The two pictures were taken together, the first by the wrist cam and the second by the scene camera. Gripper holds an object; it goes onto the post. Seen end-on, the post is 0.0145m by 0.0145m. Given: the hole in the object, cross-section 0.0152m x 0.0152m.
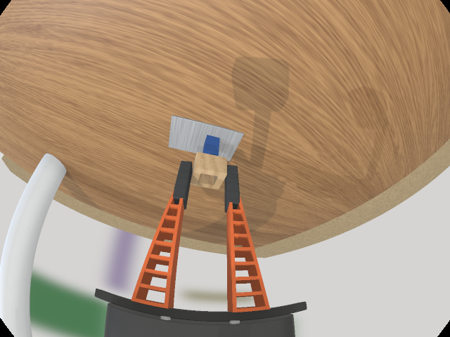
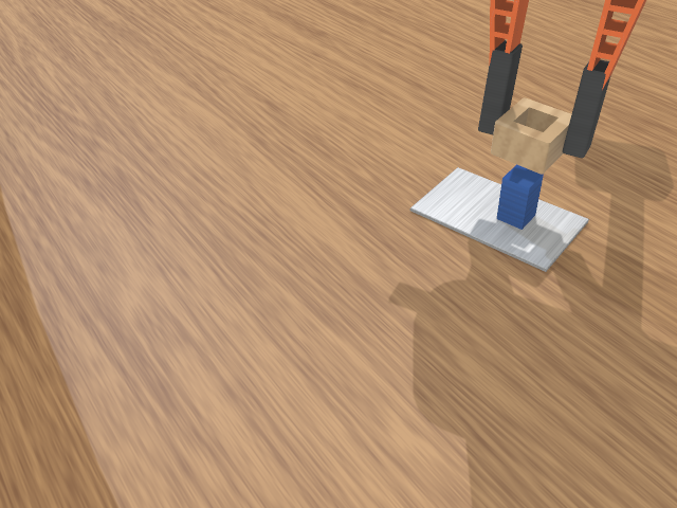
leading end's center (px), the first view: (208, 164)
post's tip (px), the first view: (209, 158)
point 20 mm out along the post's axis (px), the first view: (207, 173)
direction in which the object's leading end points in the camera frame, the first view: [0.01, -0.79, 0.61]
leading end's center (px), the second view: (529, 150)
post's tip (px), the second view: (523, 175)
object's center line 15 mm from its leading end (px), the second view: (535, 124)
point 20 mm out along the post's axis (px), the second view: (529, 141)
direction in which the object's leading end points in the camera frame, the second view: [0.04, 0.72, 0.69]
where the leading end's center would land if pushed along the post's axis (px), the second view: (526, 170)
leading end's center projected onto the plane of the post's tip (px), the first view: (209, 154)
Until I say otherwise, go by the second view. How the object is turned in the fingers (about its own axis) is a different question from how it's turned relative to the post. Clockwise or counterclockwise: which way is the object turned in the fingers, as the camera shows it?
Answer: clockwise
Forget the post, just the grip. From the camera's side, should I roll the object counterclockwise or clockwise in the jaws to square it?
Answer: counterclockwise
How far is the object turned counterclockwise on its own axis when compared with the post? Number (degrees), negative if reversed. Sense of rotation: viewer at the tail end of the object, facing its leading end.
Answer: 0
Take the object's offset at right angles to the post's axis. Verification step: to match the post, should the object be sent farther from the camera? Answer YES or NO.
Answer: NO
